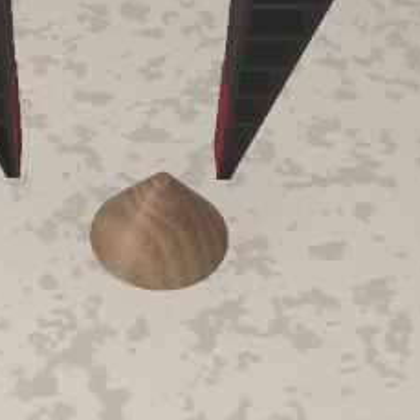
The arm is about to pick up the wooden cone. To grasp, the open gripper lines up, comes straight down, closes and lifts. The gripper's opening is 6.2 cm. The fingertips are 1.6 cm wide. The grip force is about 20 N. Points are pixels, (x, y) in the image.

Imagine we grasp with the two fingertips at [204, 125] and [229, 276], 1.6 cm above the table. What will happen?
It slips out as the fingers close.
